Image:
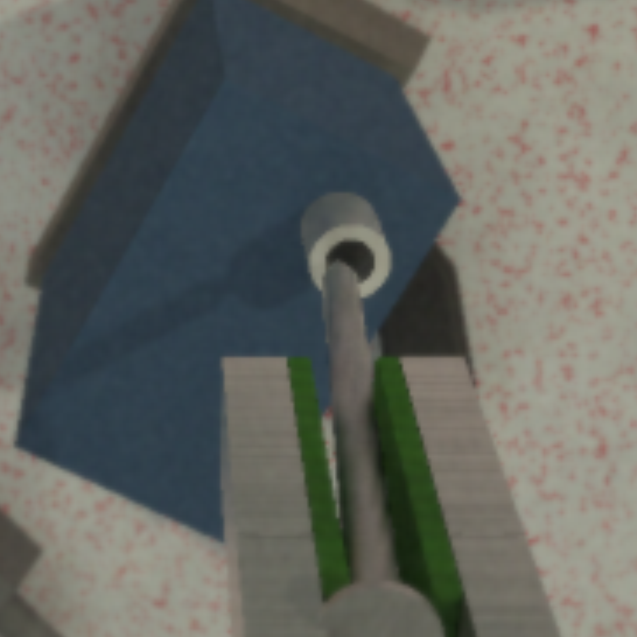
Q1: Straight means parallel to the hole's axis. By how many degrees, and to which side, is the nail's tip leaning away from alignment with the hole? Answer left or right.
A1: 4 degrees, right

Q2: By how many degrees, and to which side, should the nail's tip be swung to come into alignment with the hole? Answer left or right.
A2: 4 degrees, left

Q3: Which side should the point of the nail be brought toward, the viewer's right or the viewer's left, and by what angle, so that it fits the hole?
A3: The viewer's left, 4°

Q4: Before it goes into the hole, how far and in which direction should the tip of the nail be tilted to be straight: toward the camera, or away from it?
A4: 3° toward the camera

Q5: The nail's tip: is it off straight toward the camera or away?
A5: Away, by 3°.

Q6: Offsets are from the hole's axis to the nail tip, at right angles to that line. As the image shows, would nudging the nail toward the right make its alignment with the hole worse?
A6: No

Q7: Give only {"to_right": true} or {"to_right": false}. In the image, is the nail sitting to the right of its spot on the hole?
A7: {"to_right": false}

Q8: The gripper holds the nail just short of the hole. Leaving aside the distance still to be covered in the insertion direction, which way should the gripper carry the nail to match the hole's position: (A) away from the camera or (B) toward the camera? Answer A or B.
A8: A

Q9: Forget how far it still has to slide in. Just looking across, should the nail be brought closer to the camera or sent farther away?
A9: farther away
